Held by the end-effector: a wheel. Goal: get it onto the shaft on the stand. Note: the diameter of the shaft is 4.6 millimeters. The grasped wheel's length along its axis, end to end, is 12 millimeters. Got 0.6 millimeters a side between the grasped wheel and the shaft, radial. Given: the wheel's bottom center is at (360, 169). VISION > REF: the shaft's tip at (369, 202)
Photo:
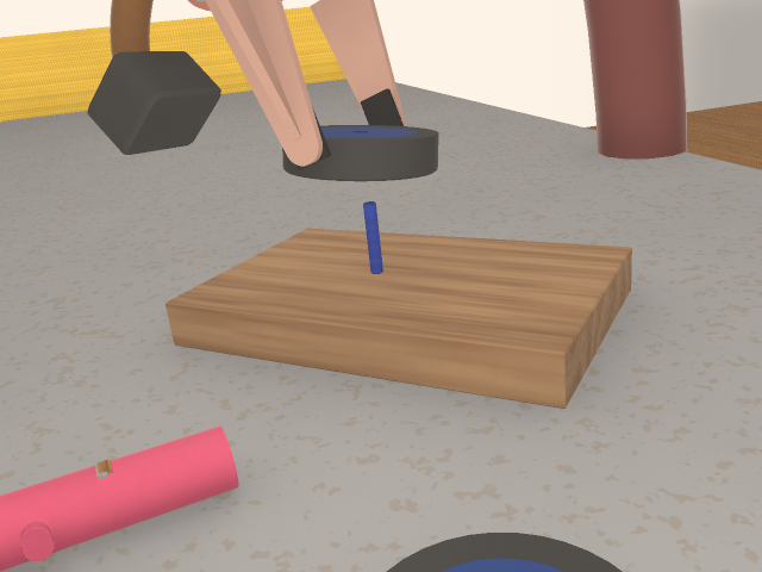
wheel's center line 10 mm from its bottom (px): (360, 138)
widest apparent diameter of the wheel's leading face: 154 px
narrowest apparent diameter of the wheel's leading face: 23 px
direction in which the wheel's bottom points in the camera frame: [-0.01, 0.95, 0.30]
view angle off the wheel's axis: 82°
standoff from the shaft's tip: 13.4 mm
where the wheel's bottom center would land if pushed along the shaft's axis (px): (365, 207)
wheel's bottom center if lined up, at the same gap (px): (365, 164)
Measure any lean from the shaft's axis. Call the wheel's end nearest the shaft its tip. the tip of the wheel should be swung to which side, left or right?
right
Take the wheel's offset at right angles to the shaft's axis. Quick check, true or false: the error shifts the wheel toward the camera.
True
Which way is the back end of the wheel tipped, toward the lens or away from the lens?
Away from the lens
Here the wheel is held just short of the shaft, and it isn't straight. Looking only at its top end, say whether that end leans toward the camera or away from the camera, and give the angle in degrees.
Away from the camera, 3°
